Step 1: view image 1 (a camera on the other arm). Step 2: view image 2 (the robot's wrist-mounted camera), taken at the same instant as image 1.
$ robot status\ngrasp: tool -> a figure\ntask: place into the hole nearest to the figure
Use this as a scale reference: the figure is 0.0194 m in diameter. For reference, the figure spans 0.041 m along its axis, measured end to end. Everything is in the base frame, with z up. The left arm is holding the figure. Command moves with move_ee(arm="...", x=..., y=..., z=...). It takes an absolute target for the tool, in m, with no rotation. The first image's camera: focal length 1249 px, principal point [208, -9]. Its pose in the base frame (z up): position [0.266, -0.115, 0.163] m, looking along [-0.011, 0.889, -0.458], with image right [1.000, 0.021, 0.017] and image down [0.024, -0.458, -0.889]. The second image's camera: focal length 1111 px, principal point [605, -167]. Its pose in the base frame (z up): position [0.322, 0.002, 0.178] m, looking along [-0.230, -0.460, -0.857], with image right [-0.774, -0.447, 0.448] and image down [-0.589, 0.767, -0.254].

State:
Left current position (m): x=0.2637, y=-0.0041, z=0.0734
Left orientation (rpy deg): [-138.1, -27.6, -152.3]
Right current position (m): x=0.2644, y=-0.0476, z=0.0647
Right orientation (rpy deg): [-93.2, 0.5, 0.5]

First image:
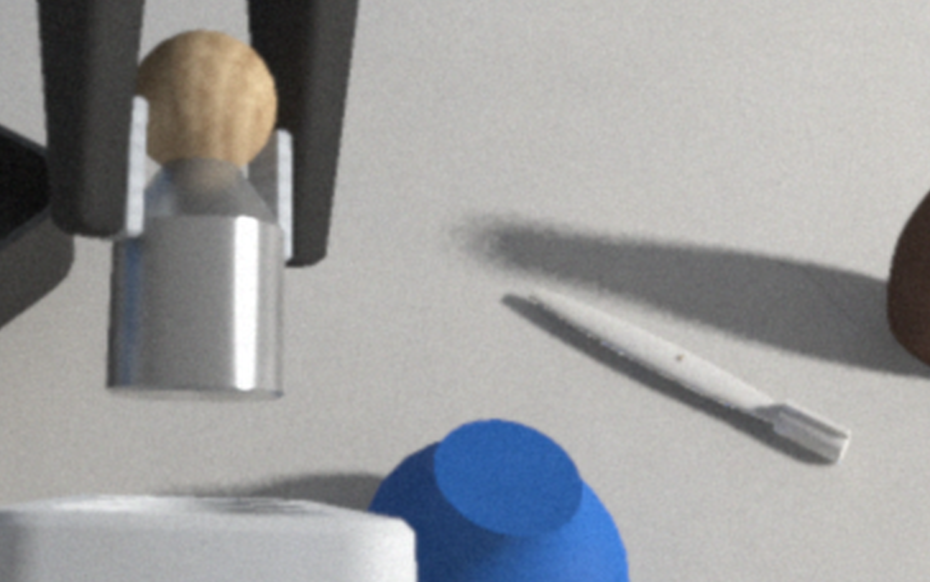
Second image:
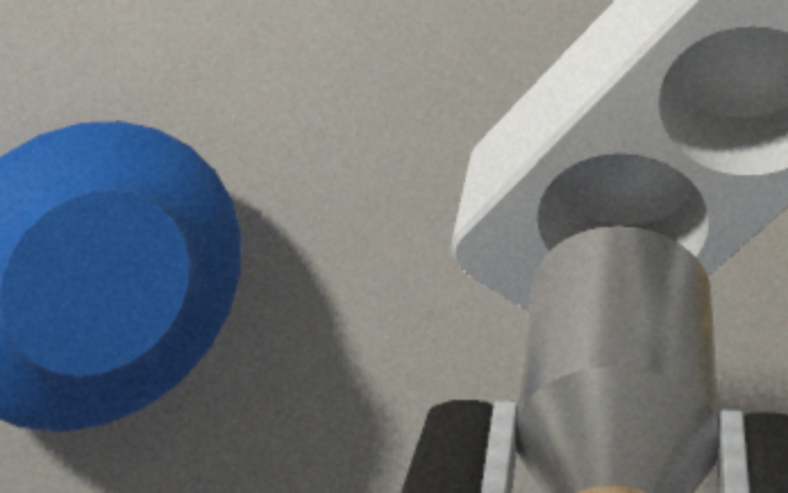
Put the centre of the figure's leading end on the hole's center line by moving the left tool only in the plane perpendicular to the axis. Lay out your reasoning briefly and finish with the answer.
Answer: Now at x=0.2637, y=-0.0041, z=0.0734
Move by x=0.0002, y=0.0000, z=0.0000
x: 0.2637 + 0.0002 = 0.2639
y: -0.0041 + 0.0000 = -0.0041
z: 0.0734 + 0.0000 = 0.0734
Answer: move_ee(arm="left", x=0.2639, y=-0.0041, z=0.0734)
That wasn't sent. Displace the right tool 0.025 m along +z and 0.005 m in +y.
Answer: move_ee(arm="right", x=0.2644, y=-0.0426, z=0.0897)
